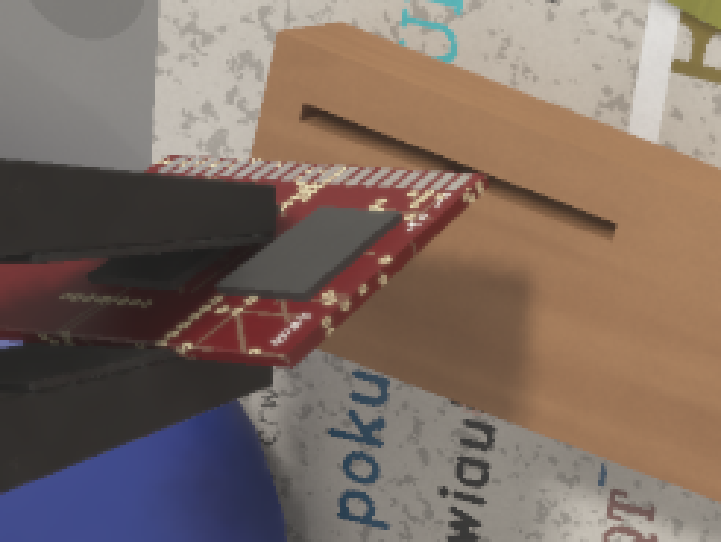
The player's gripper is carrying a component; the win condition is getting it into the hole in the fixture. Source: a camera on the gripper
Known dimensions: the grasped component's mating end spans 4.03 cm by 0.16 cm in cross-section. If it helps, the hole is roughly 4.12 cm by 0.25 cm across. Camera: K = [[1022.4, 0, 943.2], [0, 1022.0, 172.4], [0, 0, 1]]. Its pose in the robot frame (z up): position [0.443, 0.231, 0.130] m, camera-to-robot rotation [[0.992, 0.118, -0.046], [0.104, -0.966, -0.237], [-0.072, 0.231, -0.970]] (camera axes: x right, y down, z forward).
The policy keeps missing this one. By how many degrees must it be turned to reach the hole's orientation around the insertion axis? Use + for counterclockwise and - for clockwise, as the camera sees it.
-21°
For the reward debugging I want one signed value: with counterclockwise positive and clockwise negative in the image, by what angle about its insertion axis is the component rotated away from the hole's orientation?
21°
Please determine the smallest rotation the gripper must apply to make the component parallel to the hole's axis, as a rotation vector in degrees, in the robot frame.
[-17, 4, 0]
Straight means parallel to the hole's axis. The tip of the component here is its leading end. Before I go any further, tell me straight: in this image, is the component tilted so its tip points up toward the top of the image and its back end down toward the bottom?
Yes
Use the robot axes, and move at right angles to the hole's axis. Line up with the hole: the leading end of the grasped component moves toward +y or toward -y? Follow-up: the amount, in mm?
1.7 mm -y
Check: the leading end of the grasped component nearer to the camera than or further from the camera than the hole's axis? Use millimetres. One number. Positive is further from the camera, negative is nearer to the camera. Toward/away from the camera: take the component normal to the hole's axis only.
7.8
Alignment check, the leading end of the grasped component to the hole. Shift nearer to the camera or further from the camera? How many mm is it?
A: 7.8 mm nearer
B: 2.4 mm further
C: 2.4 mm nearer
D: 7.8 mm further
A
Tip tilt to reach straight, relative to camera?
12° away from the camera.
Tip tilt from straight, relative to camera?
12° toward the camera.
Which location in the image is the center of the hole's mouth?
(458, 172)
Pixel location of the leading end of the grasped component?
(327, 169)
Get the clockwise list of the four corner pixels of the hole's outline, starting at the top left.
(303, 102), (617, 223), (612, 241), (299, 121)
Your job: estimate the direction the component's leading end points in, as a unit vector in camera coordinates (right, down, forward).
[0.17, -0.50, 0.85]
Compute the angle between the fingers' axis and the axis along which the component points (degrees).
33
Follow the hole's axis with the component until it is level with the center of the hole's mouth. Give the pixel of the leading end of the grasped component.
(383, 150)
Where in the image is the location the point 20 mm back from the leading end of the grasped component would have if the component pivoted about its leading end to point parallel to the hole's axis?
(188, 217)
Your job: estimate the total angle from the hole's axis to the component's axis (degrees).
18
